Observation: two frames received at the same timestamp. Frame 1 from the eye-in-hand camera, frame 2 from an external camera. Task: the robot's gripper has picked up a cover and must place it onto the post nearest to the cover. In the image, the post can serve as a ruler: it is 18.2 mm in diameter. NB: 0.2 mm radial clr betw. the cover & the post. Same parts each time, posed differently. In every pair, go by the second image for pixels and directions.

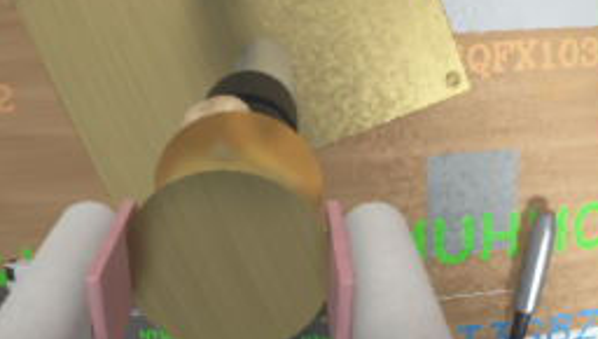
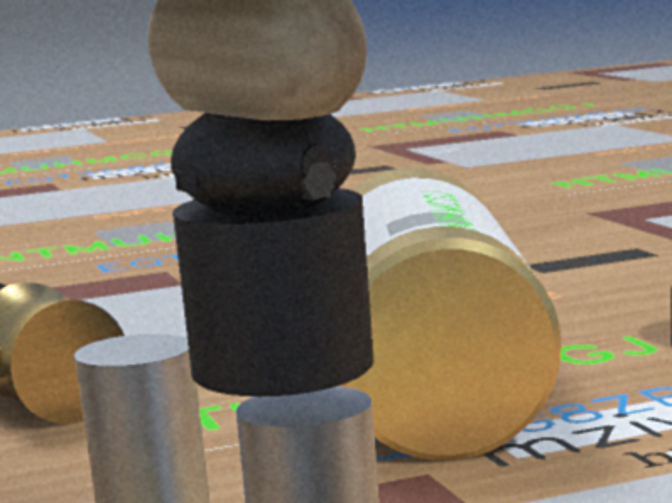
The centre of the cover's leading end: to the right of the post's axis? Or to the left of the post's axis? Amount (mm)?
left, 2 mm
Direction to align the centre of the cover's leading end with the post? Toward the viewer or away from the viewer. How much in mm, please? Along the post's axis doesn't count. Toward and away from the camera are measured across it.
away, 1 mm
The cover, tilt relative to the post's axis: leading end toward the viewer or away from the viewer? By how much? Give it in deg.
away, 1°

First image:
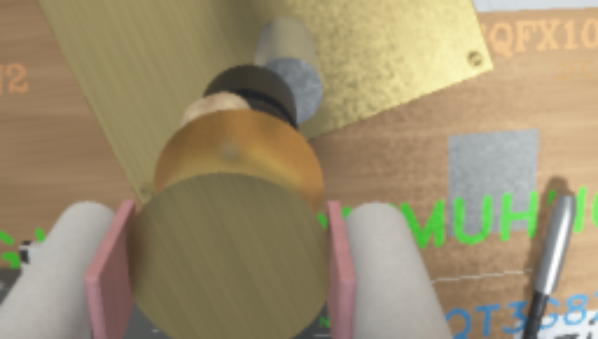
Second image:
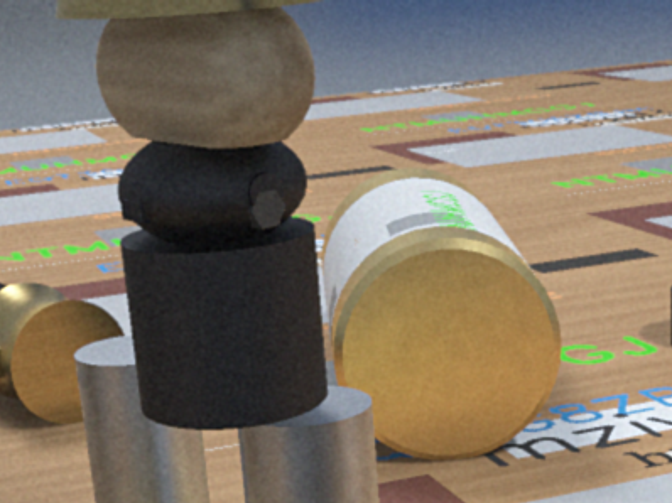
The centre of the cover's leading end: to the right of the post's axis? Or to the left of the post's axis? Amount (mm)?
left, 9 mm
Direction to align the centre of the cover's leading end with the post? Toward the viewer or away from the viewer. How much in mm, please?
away, 6 mm
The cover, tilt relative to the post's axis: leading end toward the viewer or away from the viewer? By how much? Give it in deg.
0°

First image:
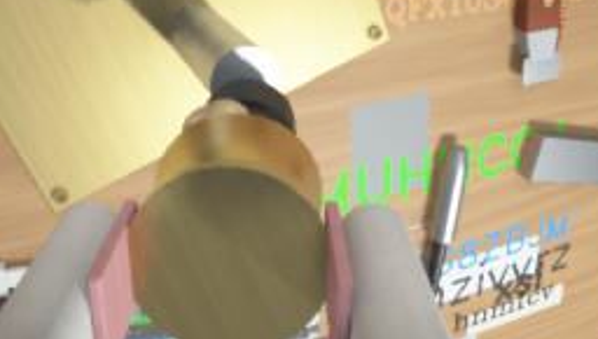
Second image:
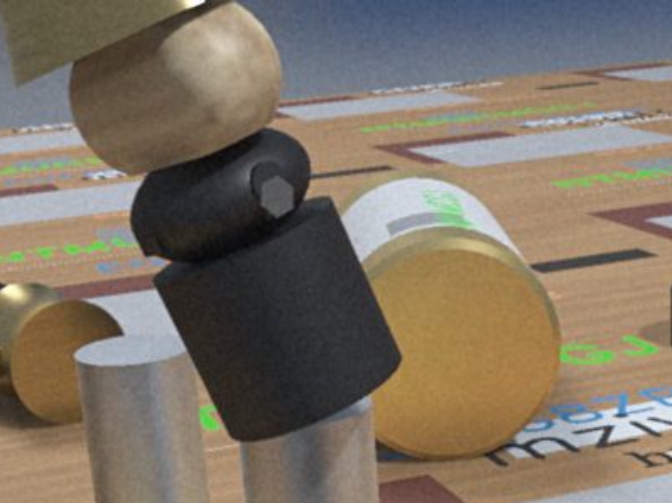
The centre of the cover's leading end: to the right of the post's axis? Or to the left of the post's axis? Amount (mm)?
right, 2 mm
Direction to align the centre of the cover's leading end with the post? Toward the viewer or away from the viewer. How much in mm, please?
away, 10 mm

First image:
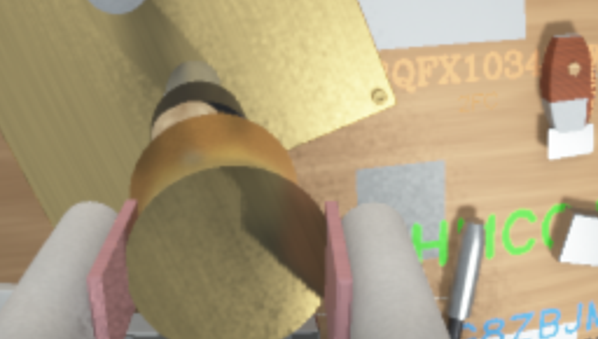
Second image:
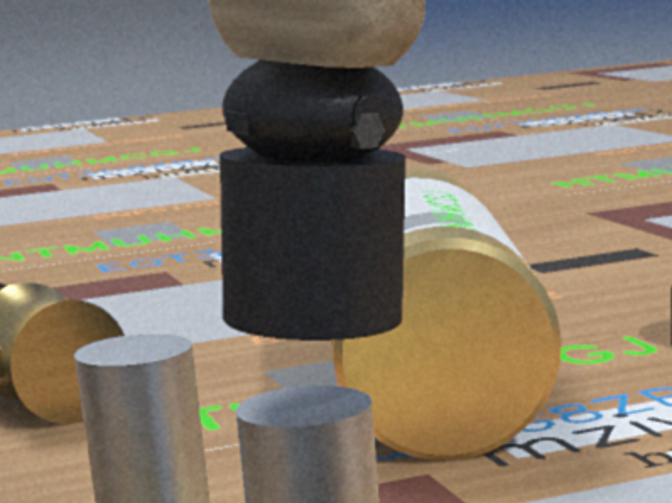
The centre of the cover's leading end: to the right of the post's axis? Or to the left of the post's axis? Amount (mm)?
right, 2 mm
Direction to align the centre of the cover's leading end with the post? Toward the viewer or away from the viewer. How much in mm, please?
toward, 5 mm
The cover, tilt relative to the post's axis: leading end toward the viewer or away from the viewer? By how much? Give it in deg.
toward, 1°
